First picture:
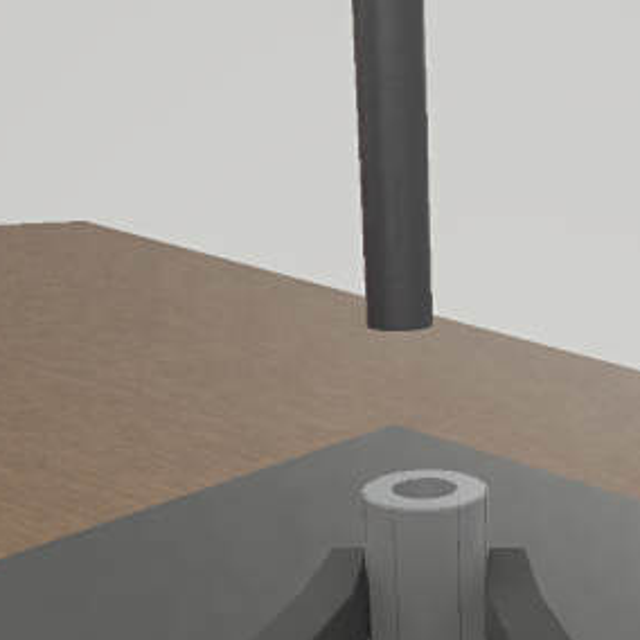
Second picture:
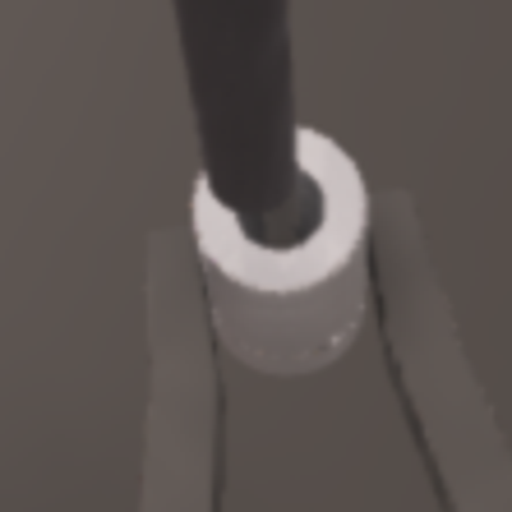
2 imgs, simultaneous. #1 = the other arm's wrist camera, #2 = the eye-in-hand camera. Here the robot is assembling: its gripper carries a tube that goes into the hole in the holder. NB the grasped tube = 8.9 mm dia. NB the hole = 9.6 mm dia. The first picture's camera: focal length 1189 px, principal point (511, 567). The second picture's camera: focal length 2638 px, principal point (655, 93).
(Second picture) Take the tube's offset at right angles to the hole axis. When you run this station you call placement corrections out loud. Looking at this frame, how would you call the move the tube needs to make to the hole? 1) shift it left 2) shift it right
2
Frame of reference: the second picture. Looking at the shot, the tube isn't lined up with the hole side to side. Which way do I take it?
Right
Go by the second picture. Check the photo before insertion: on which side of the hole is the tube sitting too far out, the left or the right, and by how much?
The left, 2.4 mm
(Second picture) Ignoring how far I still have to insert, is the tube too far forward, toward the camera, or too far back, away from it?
It's too far forward.
